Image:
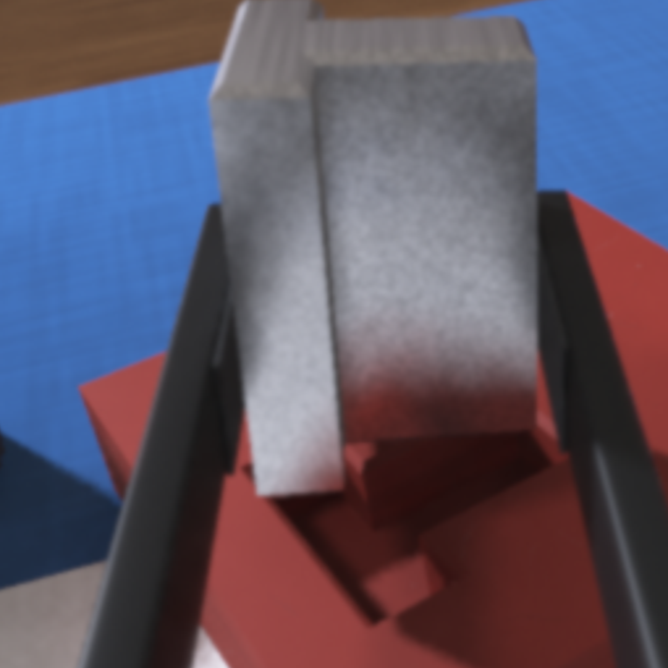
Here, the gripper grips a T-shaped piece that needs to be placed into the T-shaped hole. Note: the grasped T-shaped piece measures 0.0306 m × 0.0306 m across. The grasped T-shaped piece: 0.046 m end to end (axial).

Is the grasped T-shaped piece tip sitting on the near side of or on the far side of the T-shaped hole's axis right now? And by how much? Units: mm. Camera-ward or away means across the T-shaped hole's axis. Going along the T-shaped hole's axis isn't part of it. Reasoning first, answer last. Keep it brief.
Tip at (401, 415), T-shaped hole at (429, 476)
Gap along the axis ≈ 6.5 mm
Pushed straight in, it lands at (409, 458)
Its miss has a component of 21.7 px to the far side
Scale that way ≈ 5.24 px/mm
Offset = 21.7 / 5.24 = 4.1 mm
Final answer: Far side, 4.1 mm
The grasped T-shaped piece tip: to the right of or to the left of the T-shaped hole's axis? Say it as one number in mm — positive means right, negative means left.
-1.9
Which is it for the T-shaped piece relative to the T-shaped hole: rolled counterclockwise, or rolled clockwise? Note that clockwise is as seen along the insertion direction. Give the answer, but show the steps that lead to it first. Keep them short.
Across its tip, its midline runs from (279, 423) to (520, 408)
Matched to the T-shaped hole, that would run from (290, 454) to (502, 380)
So it's rolled about 27° clockwise
Final answer: Clockwise
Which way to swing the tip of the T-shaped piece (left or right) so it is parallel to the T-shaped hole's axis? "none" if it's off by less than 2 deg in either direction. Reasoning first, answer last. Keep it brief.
Tip at (401, 415)
30 mm back along its center line: (388, 181)
If it were straight, that would be at (357, 190)
The difference has a component of 31.6 px right
At about 9.49 px/mm, that's 31.6 / 9.49 = 3.3 mm
Its upper end leans asin(3.3 / 30) = 6° that way, so its tip points left
Final answer: Right
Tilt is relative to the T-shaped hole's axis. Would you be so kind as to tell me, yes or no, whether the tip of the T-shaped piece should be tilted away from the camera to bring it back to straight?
Yes
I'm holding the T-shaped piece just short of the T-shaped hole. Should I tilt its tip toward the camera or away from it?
Away from the camera.
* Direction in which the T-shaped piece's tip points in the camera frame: [-0.02, 0.88, 0.47]
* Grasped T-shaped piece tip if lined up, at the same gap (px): (421, 433)
